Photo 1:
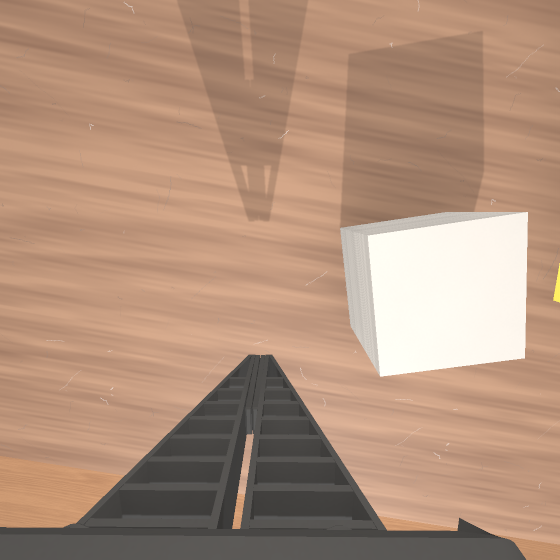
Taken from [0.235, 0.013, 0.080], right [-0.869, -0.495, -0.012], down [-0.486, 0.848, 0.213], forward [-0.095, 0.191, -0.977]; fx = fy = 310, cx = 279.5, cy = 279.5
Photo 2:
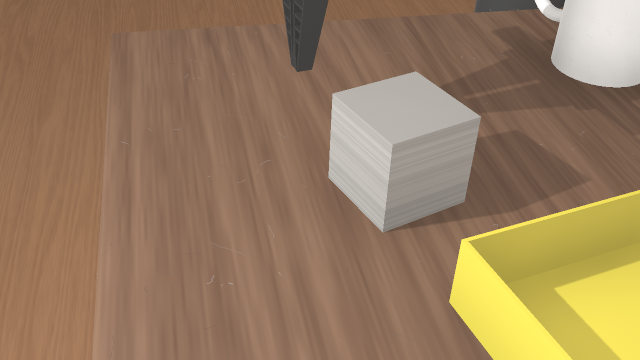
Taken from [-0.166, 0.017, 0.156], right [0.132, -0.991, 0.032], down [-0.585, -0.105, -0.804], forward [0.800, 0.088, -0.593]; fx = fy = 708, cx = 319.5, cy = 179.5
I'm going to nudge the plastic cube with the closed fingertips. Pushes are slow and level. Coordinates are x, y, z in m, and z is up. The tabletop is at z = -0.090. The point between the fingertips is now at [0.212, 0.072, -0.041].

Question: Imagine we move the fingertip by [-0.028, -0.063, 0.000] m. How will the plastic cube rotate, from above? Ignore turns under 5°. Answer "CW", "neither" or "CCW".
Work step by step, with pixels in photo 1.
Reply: The push goes from [260, 365] to [398, 271].
In photo 1, it goes mostly right.
The center of mass is at [417, 282]. Projected to the push's height, it's at [439, 293].
The push's line passes above the center of mass.
Pushing right, above the center of mass, turns it clockwise.
Answer: CW
